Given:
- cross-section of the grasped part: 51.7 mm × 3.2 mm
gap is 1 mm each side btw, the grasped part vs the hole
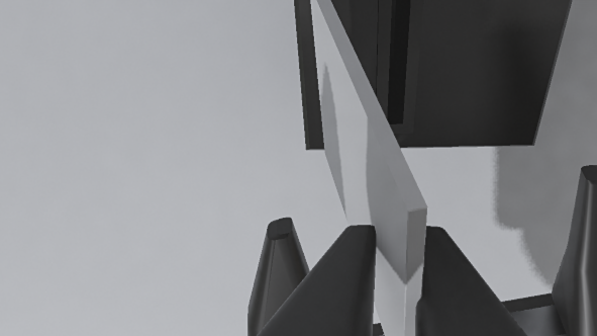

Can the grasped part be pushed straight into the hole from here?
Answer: No. Tilt the grasped part's tail end 10° left, pivoting on its tip. Move the grasped part 22.5 mm right and 0.8 mm closer to the camera. Then slide it straight in.
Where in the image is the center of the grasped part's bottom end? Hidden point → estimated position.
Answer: (323, 77)
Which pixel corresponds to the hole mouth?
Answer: (399, 45)
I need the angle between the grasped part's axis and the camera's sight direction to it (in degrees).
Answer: 31°
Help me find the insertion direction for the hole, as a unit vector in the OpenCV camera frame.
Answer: [-0.11, -0.74, 0.66]
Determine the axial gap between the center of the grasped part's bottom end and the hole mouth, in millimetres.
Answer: 11.4 mm
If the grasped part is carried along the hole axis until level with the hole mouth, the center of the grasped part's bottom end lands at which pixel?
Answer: (322, 56)
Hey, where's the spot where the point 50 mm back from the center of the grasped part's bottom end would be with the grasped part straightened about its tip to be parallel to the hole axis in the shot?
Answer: (327, 194)
